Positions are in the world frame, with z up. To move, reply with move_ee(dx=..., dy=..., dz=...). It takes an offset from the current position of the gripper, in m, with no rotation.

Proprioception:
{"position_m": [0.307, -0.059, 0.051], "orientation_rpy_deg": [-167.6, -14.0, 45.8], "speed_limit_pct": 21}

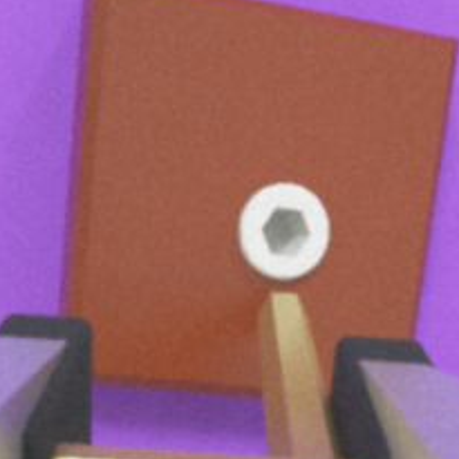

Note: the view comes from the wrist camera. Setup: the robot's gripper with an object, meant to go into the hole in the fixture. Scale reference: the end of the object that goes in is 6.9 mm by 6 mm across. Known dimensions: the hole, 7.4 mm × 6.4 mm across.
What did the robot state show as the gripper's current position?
[0.307, -0.059, 0.051]
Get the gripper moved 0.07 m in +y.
move_ee(dx=0.000, dy=0.070, dz=0.000)
